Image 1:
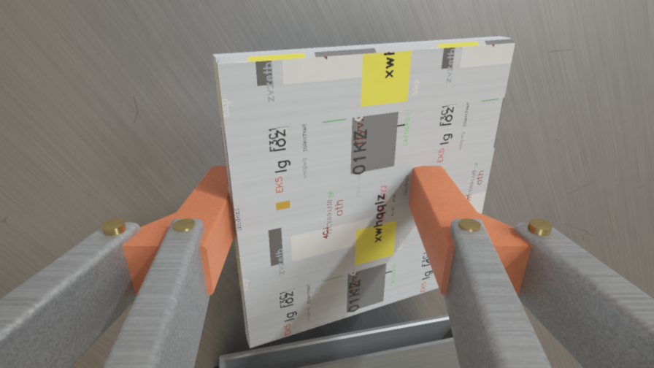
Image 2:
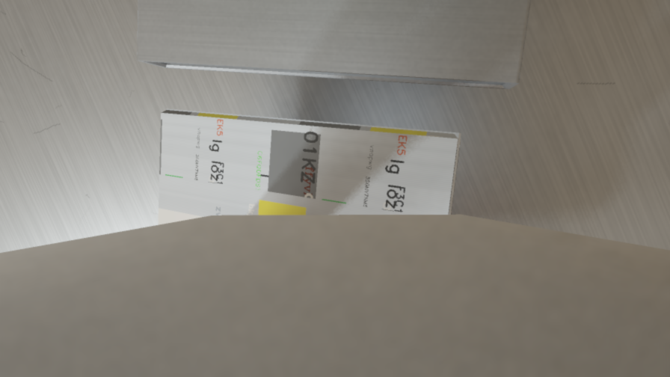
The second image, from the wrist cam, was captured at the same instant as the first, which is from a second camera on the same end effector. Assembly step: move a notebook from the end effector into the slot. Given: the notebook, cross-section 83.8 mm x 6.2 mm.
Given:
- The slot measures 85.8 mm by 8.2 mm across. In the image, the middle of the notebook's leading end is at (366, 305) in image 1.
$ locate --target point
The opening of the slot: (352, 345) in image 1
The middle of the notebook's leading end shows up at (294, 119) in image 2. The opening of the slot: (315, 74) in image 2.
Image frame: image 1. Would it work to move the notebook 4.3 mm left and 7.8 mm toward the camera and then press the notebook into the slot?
Not yet. Roll the notebook 10° clockwise, as seen from its back end. Then make that move, and slide it straight in.
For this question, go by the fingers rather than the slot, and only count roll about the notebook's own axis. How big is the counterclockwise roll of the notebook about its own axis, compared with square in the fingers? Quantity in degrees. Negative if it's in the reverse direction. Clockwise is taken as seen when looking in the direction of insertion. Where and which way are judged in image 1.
23
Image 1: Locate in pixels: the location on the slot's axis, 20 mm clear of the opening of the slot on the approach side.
(354, 300)
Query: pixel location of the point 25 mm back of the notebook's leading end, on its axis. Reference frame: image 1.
(370, 246)
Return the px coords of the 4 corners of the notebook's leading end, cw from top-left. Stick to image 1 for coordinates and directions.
(248, 337), (458, 272), (465, 279), (251, 347)
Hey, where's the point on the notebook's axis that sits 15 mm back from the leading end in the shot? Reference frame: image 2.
(289, 176)
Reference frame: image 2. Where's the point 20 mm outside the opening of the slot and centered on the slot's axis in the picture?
(309, 157)
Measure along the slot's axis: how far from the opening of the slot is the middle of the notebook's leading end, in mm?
11.0 mm
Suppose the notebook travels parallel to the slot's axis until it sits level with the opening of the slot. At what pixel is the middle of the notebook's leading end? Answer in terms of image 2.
(297, 76)
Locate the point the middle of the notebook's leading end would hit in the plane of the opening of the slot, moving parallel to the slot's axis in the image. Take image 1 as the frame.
(365, 329)
